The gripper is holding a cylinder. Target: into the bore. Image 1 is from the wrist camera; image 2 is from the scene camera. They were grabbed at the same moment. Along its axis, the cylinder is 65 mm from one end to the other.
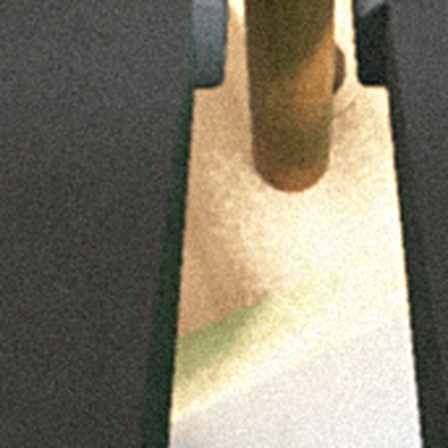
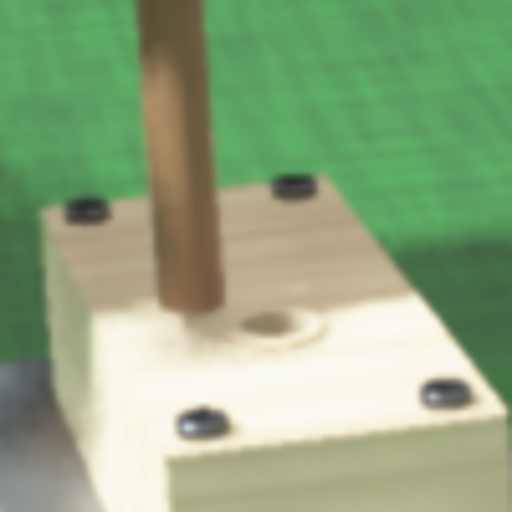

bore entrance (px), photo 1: (309, 66)
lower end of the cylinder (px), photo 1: (291, 153)
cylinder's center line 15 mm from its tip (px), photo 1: (290, 88)
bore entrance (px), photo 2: (274, 324)
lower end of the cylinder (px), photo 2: (192, 303)
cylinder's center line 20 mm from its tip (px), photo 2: (180, 144)
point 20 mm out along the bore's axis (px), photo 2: (262, 164)
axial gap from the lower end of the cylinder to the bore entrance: 1.6 mm
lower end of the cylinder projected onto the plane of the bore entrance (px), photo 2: (193, 316)
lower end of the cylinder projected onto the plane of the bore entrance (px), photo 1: (291, 160)
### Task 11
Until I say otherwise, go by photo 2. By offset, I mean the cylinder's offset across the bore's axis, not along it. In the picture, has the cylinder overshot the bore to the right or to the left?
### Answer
It has overshot to the left.
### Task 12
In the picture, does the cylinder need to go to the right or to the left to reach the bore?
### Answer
It needs to go to the right.
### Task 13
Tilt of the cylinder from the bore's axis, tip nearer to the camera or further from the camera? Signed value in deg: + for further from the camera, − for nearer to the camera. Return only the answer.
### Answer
0
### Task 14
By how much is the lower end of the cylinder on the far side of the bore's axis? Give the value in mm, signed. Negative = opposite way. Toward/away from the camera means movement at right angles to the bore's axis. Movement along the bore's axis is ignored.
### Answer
4.3
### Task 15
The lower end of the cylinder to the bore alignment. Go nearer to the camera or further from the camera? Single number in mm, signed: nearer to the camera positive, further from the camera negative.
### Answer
4.3
